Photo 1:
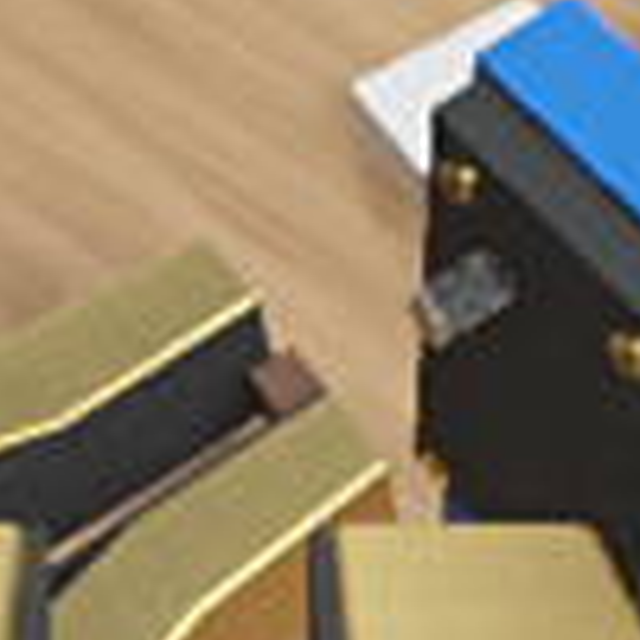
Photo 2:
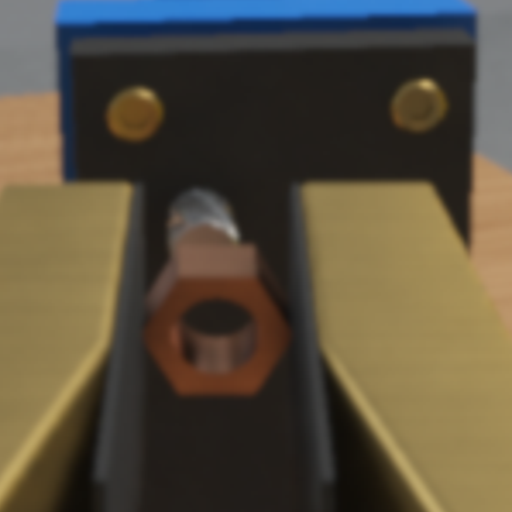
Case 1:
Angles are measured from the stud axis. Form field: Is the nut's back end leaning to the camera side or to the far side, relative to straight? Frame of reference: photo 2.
The back end leans 7° to the far side.
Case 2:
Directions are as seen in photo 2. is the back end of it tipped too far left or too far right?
left
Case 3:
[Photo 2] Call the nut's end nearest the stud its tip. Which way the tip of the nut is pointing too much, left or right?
It points too much to the right.
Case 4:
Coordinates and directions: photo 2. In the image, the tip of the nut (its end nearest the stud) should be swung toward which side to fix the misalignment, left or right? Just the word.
left
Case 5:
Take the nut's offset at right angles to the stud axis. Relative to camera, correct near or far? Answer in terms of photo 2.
Far
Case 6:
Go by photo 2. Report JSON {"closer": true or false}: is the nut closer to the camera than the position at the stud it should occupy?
{"closer": true}
